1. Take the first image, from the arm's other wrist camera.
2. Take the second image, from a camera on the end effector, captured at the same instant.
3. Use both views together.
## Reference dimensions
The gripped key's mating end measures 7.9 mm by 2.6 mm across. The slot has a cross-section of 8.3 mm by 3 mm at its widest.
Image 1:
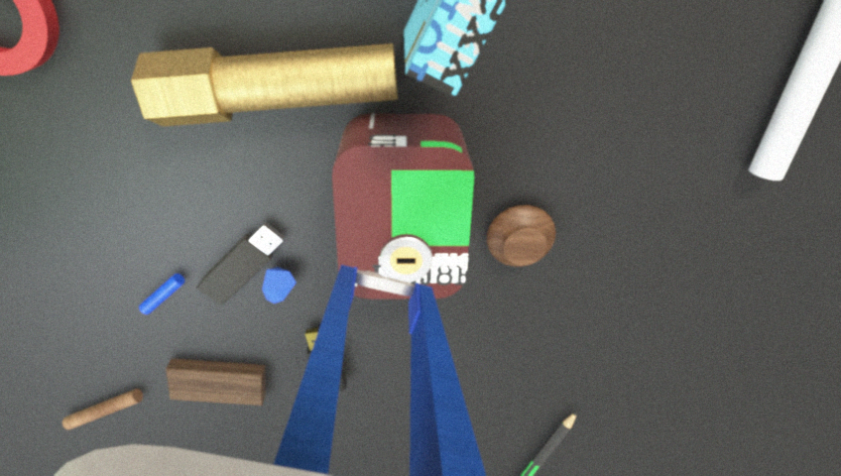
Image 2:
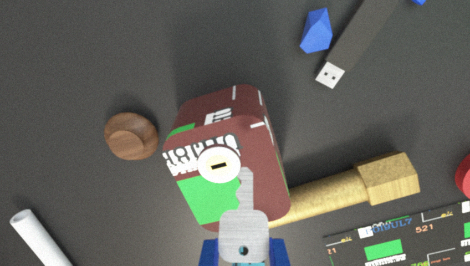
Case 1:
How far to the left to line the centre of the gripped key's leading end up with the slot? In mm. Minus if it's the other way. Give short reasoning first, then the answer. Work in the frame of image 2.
Tip at [244, 168], slot at [218, 165]
Gap along the axis ≈ 8.9 mm
Pushed straight in, it lands at [244, 157]
Its miss has a component of 25.0 px to the right
Scale that way ≈ 2.01 px/mm
Offset = 25.0 / 2.01 = 12.4 mm
Answer: 12.4
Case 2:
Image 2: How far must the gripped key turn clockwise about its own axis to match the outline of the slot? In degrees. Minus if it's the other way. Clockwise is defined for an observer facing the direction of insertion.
-16
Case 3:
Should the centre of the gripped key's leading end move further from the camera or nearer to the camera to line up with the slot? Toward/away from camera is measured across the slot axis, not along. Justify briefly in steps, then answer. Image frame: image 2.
Image 2: tip at [244, 168], slot at [218, 165]
Image 1: tip at [372, 275], slot at [406, 260]
Let g be the gap along the axis, d the offset away from image 2's camera, and s the offset to the right in image 2
s ≈ 12.4 mm
In image 2 it looks -0.3 mm out along the axis: 0.58 g + 0.81 d - 0.06 s = -0.3
In image 1 it looks 5.4 mm out along the axis: 0.53 g - 0.78 d - 0.32 s = 5.4
Solving: g = 9.0 mm, d = -5.9 mm
Answer: Further
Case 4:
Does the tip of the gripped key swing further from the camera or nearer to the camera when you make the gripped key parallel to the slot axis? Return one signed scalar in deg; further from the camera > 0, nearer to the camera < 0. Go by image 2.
30
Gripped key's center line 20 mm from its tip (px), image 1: [378, 279]
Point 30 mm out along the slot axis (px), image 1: [406, 304]
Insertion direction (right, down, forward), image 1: [-0.03, -0.50, 0.87]
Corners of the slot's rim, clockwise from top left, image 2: [210, 165], [225, 161], [227, 166], [212, 170]
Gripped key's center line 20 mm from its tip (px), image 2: [244, 210]
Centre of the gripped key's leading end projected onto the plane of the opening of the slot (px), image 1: [373, 263]
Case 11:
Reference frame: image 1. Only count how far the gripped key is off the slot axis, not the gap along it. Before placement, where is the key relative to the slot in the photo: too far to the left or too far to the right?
It's too far to the left.
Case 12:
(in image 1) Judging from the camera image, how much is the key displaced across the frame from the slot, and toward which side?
13.7 mm toward the left
